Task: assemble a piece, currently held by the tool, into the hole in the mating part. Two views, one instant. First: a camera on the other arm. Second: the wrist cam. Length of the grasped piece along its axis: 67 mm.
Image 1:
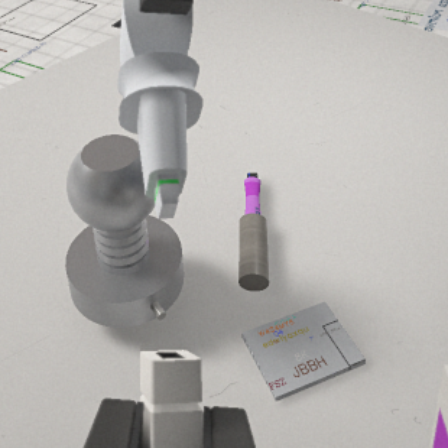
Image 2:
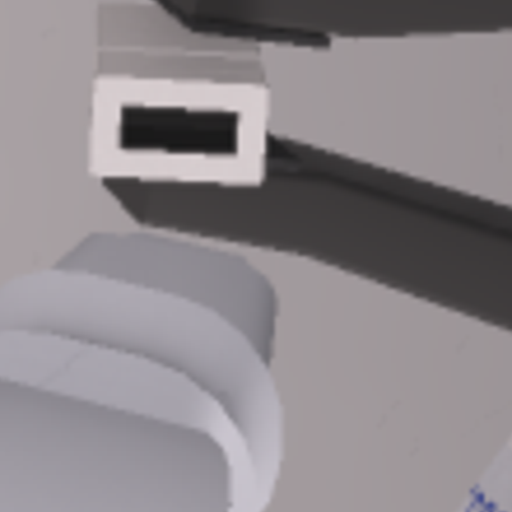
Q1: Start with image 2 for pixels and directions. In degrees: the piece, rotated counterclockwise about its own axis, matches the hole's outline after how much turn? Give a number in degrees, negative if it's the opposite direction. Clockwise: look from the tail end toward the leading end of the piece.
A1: 3
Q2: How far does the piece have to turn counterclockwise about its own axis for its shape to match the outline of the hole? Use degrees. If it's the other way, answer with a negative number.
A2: 3
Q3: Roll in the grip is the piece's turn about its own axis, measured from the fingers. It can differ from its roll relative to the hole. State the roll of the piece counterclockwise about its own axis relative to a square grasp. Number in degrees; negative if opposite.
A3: -3
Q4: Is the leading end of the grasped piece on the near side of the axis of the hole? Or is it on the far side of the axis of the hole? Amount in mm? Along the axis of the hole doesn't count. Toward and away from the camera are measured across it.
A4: 0 mm
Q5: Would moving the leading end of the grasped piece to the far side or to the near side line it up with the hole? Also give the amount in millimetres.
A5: 0 mm
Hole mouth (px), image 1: x=169, y=355
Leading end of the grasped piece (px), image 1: x=167, y=211
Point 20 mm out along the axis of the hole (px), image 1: x=168, y=254
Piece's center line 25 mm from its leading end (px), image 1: x=160, y=113
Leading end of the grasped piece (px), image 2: x=188, y=262
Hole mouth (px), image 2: x=178, y=130
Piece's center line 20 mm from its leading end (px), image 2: x=131, y=377
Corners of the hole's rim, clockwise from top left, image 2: x=121, y=104, x=239, y=111, x=236, y=156, x=118, y=149
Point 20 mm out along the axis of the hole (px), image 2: x=185, y=216
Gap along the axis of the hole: 29 mm
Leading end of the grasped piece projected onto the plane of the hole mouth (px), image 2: x=178, y=131
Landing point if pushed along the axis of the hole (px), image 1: x=168, y=355
